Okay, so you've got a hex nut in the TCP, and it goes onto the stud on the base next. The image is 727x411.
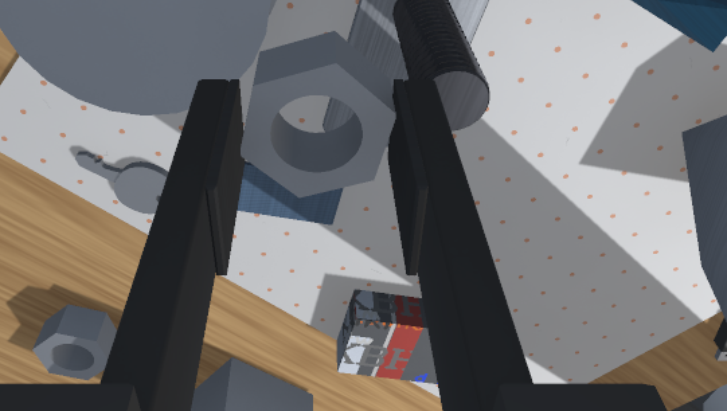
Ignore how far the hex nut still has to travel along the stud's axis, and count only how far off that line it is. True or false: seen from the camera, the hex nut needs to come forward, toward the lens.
False

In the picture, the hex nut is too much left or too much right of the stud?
Too much left

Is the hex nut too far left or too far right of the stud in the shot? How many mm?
Left, 34 mm
